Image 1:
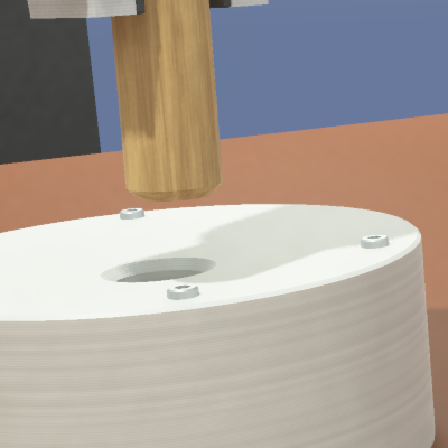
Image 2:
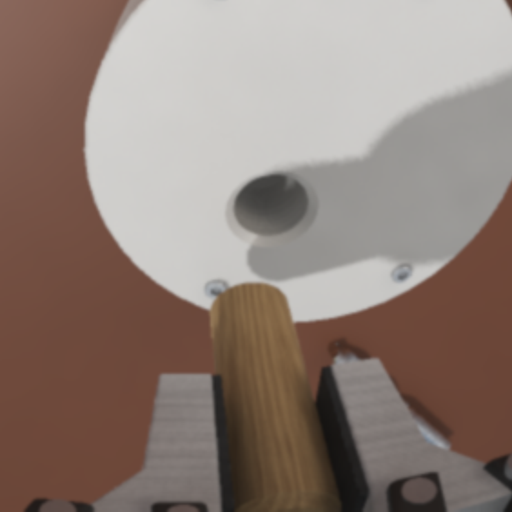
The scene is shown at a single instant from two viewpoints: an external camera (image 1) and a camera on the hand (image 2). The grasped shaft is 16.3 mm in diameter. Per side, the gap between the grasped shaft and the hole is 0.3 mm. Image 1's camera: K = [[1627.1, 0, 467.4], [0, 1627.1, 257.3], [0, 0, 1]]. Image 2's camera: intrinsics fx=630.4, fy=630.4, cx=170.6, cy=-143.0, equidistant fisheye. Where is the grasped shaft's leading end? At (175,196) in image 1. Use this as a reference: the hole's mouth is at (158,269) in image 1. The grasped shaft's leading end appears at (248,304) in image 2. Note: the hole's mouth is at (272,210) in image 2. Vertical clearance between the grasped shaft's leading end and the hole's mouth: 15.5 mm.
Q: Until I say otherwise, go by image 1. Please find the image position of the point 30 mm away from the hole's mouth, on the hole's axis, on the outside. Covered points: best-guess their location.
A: (141,104)
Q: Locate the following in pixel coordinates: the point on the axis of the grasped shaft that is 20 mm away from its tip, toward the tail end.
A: (165,78)
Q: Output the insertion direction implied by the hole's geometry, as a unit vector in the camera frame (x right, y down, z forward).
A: [0.06, 0.98, 0.20]
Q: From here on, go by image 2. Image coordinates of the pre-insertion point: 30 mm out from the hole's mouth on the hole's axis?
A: (292,291)
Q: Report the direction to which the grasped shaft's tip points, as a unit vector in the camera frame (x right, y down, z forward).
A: [0.00, 0.00, 1.00]
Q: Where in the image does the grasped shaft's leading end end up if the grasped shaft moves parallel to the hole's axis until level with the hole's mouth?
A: (242,263)
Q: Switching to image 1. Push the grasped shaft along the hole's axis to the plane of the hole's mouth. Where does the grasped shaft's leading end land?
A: (184,284)
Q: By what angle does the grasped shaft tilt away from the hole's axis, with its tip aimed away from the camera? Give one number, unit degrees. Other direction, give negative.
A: -1
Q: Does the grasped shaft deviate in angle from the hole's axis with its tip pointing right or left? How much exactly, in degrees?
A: 1° left
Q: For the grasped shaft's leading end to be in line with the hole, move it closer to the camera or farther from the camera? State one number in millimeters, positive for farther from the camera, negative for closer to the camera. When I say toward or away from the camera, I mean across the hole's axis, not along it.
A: 16
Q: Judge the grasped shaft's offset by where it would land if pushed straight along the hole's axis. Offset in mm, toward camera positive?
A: 16 mm
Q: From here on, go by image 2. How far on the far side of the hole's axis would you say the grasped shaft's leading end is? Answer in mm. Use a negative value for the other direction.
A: 14
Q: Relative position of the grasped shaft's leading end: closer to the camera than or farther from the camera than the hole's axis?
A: Farther
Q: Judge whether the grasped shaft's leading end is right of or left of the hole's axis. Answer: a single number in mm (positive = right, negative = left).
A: -9
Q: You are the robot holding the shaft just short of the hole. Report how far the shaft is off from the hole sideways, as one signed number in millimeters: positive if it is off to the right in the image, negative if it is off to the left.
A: -9 mm
